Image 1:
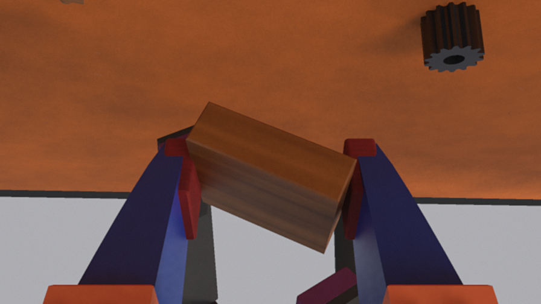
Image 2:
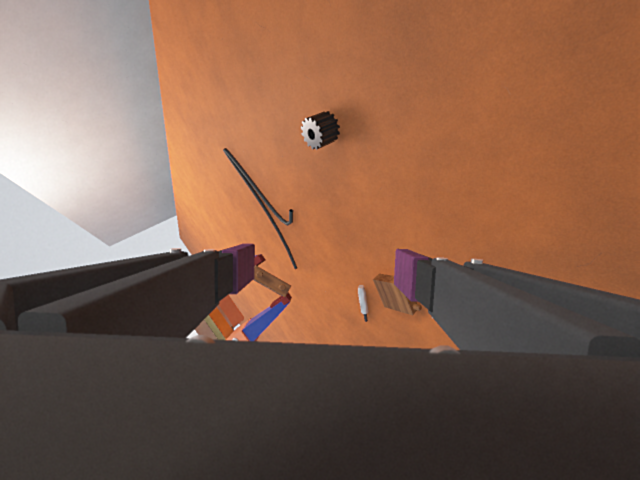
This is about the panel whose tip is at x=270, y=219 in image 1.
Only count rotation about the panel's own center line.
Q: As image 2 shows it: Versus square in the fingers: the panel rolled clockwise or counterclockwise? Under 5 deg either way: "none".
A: counterclockwise
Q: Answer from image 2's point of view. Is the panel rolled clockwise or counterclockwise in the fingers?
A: counterclockwise
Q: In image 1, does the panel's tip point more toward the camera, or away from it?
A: away
